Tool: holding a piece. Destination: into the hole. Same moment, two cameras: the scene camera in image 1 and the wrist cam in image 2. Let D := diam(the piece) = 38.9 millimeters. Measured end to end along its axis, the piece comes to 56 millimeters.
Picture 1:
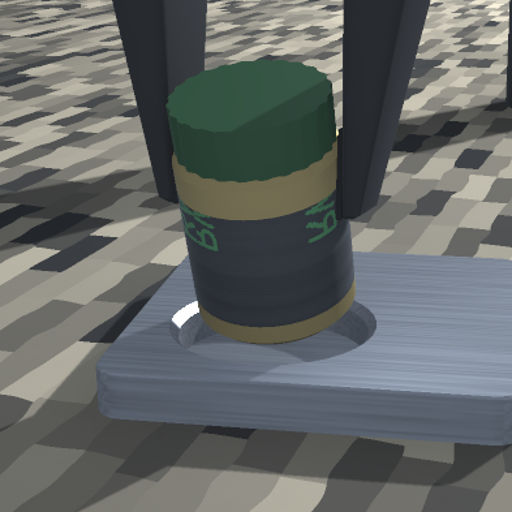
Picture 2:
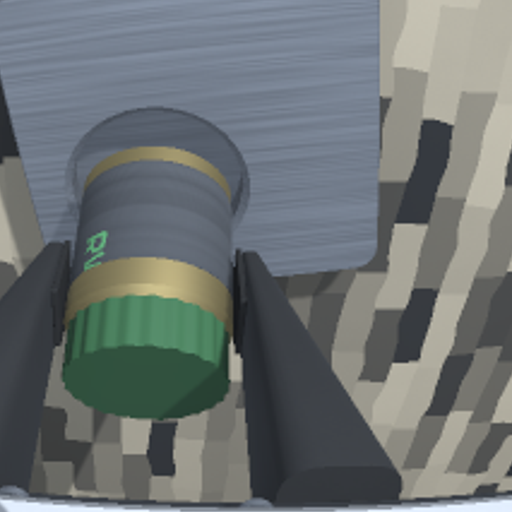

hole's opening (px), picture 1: (273,322)
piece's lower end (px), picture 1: (277,301)
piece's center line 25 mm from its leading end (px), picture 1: (266,214)
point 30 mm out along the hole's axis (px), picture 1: (271,205)
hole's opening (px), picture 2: (156,191)
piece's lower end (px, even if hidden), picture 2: (157,193)
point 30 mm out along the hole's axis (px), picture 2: (152,259)
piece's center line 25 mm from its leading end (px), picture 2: (152,270)
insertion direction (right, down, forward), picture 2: [-0.02, -0.52, 0.85]
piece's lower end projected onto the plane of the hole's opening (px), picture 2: (158,183)
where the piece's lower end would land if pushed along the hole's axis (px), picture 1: (278,319)
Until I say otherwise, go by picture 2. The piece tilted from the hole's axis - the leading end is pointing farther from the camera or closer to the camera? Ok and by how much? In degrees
16 degrees closer
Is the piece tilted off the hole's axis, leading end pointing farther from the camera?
no
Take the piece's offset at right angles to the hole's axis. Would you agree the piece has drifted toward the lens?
Yes
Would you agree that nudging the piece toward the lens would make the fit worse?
Yes
